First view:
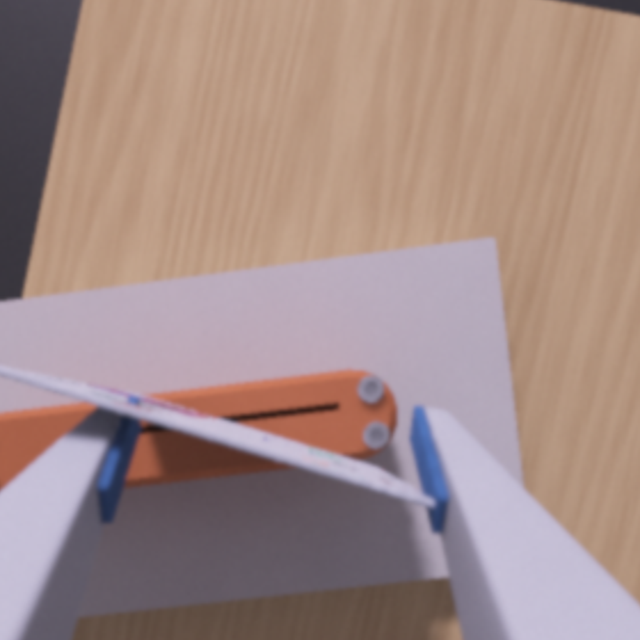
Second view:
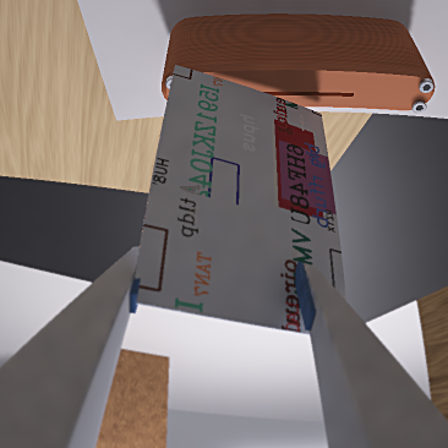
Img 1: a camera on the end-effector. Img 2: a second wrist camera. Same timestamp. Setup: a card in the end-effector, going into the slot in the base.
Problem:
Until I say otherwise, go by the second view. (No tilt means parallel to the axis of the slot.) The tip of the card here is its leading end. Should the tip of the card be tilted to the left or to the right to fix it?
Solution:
The tip should be tilted to the left.

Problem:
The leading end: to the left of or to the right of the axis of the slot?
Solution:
Left

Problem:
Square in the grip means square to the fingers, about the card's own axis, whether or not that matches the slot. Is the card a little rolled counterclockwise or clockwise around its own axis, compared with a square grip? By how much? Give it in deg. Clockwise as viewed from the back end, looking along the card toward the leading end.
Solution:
15 degrees clockwise

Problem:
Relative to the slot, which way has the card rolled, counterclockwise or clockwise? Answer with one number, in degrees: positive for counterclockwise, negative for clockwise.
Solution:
-24

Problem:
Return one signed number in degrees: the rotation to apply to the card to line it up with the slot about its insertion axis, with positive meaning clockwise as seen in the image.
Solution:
-24

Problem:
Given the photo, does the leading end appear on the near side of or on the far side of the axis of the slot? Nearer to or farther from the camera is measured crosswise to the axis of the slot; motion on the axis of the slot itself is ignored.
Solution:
Near side

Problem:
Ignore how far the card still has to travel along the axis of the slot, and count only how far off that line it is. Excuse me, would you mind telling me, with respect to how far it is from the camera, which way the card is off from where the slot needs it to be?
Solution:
Too near the camera

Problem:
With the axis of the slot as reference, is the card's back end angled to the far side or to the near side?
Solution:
Near side

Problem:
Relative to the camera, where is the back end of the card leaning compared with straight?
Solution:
Toward the camera
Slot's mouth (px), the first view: (215, 421)
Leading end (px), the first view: (256, 432)
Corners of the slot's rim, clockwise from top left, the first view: (96, 431), (336, 402), (337, 410), (97, 439)
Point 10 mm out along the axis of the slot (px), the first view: (209, 418)
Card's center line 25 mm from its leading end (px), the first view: (249, 433)
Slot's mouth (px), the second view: (276, 93)
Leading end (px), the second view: (251, 88)
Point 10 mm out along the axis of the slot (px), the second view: (278, 112)
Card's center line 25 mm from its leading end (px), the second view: (251, 136)
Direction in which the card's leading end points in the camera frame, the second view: [0.03, -0.89, 0.46]
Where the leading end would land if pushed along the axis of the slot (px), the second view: (251, 86)
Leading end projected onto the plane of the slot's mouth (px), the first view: (256, 432)
